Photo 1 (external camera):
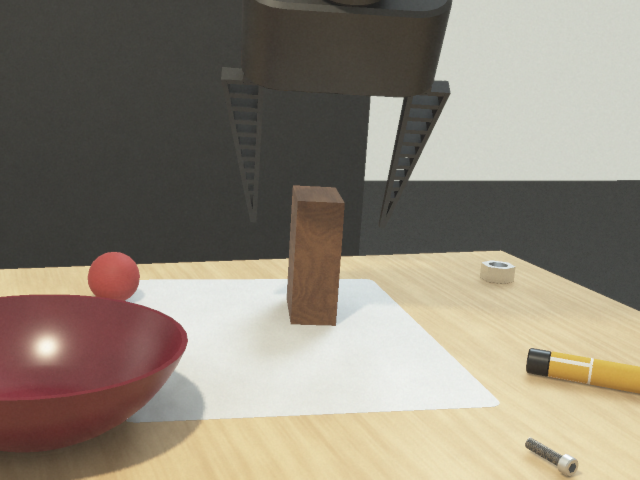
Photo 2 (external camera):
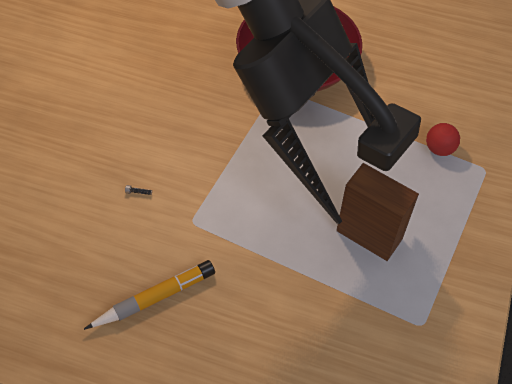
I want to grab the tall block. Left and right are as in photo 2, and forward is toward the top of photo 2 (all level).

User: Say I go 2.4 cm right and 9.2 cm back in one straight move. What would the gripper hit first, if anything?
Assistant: The tall block
